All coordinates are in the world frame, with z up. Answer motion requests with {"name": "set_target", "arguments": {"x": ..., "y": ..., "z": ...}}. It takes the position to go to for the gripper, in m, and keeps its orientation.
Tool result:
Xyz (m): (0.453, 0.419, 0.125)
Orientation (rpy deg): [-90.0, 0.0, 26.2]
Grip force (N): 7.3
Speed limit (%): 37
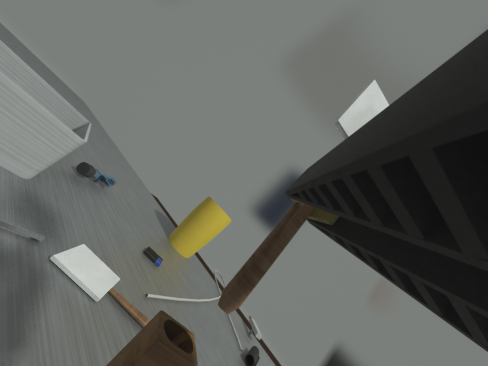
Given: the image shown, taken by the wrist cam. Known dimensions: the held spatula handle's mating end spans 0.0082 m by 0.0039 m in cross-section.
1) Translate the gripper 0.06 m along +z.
{"name": "set_target", "arguments": {"x": 0.453, "y": 0.419, "z": 0.185}}
